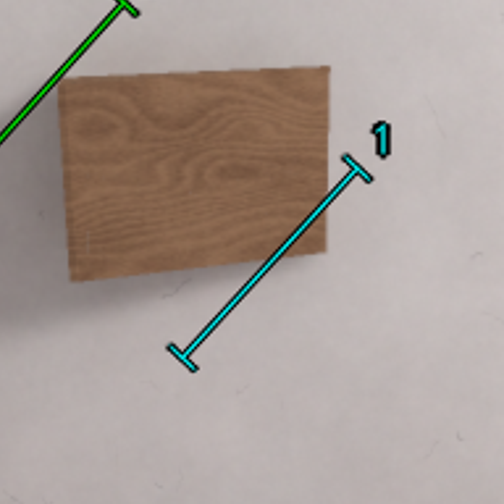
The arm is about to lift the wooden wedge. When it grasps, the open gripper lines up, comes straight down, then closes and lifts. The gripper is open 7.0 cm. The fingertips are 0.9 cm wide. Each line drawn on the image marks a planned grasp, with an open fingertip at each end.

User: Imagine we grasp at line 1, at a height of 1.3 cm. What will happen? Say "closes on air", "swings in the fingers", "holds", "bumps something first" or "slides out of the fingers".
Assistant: closes on air
